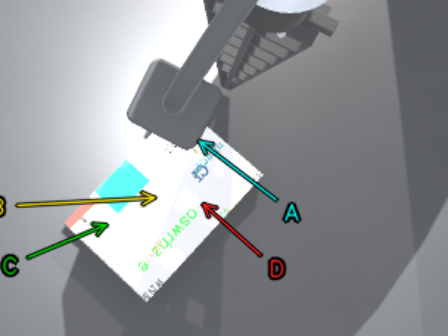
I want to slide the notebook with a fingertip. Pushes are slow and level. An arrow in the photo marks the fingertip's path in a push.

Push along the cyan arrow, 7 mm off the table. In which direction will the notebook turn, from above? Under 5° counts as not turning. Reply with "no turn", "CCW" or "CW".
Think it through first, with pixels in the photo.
The push goes from (276, 199) to (199, 141).
In the photo, it goes mostly left.
The center of mass is at (164, 200).
The push's line passes above the center of mass.
Pushing left, above the center of mass, turns it counterclockwise.
Answer: CCW
